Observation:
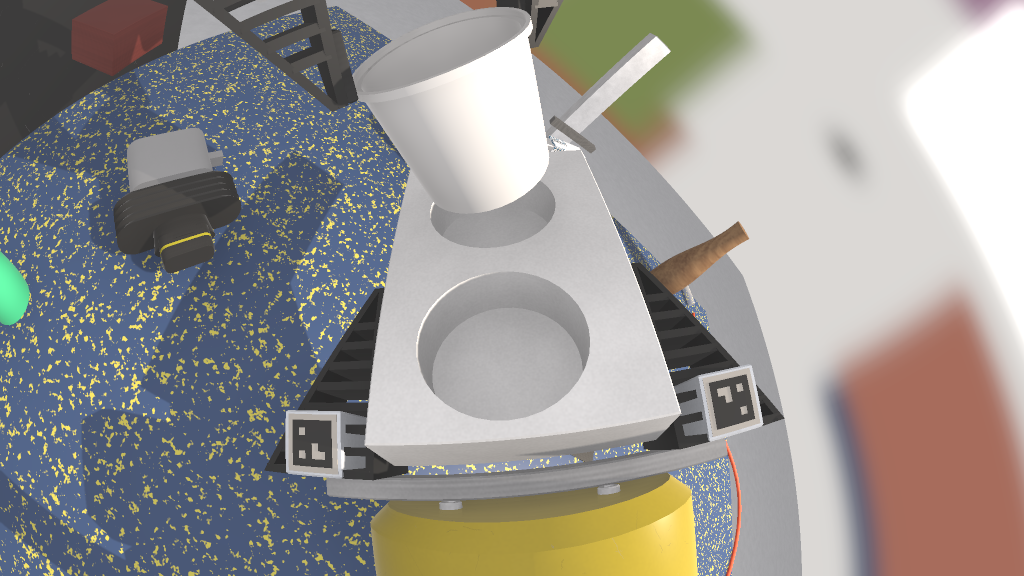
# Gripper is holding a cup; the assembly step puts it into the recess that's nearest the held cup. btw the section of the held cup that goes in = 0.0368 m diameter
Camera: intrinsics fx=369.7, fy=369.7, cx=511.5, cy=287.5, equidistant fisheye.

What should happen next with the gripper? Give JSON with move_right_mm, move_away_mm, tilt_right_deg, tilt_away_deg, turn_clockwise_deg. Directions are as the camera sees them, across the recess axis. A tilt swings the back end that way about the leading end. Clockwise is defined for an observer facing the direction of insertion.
{"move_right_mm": 0.5, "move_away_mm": 2.3, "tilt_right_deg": 12, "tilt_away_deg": 7, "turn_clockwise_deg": 0}
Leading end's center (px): (486, 166)
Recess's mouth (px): (492, 204)
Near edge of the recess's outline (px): (497, 247)
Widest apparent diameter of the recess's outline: 126 px
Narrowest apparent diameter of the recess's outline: 76 px
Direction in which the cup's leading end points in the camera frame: [0.25, 0.51, 0.83]
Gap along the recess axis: 16 mm
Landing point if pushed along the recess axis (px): (491, 208)
